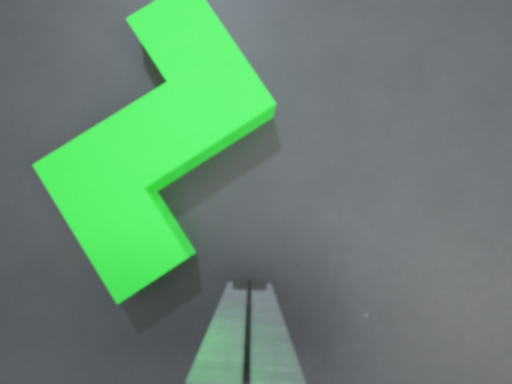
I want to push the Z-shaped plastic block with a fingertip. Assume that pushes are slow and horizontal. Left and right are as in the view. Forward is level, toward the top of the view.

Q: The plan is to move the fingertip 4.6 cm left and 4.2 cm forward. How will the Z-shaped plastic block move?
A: It slides, and turns clockwise by about 30° (seen from above).

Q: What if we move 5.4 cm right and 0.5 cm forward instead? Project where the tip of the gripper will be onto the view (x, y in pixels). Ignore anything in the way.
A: (406, 280)

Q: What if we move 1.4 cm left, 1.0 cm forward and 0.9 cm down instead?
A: (212, 262)
